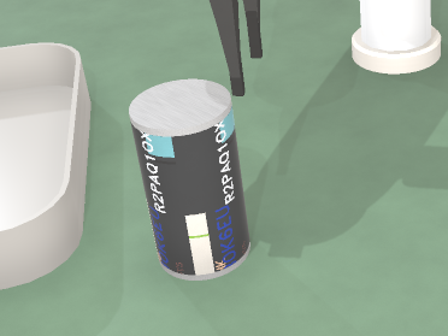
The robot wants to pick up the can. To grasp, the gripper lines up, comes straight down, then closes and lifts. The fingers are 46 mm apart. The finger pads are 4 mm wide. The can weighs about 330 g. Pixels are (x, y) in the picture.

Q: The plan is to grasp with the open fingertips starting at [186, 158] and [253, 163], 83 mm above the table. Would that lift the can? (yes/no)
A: no
